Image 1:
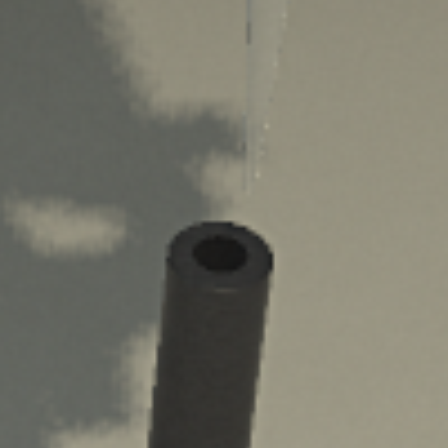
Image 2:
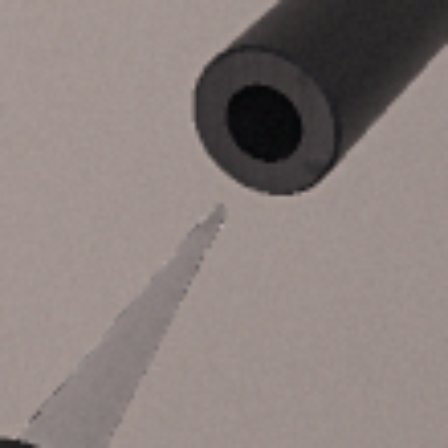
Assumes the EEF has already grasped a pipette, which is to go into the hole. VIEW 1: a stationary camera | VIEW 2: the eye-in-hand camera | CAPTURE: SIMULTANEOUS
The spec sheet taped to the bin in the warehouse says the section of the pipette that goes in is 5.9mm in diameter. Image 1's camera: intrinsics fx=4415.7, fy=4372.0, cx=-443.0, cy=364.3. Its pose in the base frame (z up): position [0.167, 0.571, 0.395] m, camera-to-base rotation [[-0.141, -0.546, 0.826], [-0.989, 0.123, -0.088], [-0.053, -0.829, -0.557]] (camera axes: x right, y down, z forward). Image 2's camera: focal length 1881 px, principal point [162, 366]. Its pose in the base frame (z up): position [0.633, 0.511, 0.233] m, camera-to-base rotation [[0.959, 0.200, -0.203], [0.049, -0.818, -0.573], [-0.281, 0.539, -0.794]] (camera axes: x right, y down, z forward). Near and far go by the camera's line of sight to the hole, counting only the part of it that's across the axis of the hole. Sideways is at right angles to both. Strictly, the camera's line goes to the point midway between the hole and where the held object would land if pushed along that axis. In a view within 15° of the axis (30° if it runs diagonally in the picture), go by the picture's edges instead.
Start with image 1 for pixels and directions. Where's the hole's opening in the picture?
[220, 254]
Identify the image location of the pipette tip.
[248, 190]
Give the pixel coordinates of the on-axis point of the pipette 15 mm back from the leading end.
[259, 87]
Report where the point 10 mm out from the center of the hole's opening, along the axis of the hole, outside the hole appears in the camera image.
[227, 193]
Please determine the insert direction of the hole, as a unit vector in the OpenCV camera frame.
[0.02, 0.72, 0.70]
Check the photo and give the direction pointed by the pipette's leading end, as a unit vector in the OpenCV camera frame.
[0.02, 0.79, 0.61]
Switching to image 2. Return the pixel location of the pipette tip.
[219, 210]
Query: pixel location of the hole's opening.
[263, 123]
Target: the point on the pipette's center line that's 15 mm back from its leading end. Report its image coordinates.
[149, 314]
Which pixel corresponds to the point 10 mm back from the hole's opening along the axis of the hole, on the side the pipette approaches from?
[208, 177]
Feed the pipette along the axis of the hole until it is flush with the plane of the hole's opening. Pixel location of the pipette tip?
[270, 158]
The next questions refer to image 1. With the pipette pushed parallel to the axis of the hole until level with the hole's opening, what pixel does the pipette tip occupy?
[242, 247]
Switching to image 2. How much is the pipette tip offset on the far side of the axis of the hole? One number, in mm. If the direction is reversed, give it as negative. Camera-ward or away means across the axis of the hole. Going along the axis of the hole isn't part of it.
+1.9
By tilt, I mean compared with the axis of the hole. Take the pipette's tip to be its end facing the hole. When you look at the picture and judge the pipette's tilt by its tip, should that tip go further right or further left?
The tip should go further right.
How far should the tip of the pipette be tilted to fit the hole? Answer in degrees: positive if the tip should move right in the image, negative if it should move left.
+6°
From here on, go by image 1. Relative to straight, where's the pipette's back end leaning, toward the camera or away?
It's leaning away from the camera.
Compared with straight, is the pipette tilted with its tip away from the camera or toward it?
It's tilted with its tip toward the camera.
